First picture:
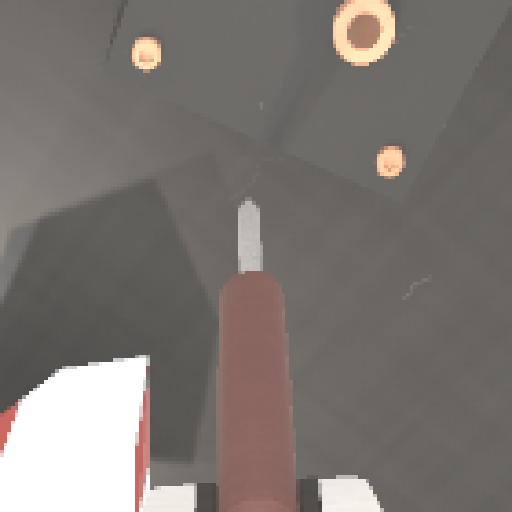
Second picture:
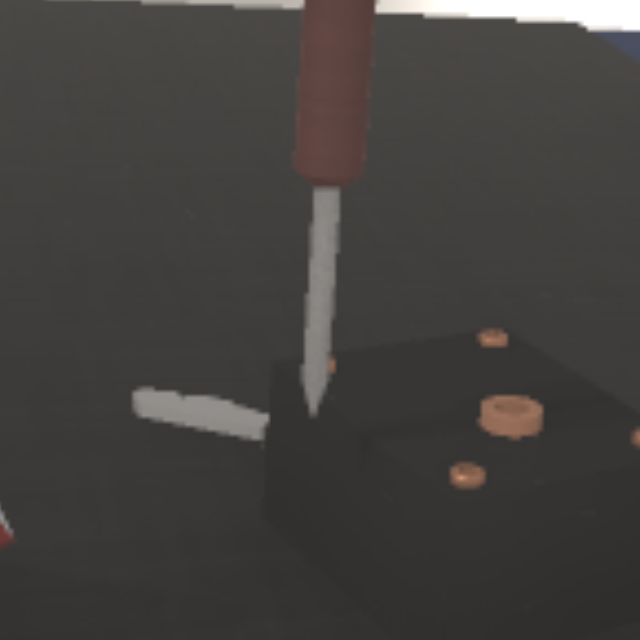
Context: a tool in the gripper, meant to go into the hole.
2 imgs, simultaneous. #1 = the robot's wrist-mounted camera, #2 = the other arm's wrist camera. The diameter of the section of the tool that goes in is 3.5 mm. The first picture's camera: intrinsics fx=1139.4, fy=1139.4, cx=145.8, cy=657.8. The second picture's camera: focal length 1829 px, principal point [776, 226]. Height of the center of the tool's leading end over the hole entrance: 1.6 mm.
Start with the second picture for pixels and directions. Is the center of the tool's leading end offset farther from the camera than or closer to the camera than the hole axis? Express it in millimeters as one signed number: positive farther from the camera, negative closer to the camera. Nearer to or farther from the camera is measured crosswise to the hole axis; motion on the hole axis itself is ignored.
-11.0
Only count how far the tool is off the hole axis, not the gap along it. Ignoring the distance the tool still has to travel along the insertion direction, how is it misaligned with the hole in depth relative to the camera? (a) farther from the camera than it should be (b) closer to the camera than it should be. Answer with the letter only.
b
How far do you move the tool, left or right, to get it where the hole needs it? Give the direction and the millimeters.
28.7 mm right
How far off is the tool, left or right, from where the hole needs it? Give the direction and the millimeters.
28.7 mm left
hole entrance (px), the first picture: [364, 31]
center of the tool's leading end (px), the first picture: [248, 200]
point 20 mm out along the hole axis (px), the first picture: [376, 73]
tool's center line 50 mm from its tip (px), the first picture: [252, 347]
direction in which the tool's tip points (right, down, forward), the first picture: [0.05, -0.70, 0.72]
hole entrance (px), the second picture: [512, 407]
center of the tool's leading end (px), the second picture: [312, 414]
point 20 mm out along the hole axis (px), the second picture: [524, 283]
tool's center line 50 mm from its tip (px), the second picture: [335, 72]
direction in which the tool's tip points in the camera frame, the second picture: [-0.13, 0.95, 0.28]
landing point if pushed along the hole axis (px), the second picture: [312, 425]
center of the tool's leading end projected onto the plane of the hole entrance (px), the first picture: [247, 196]
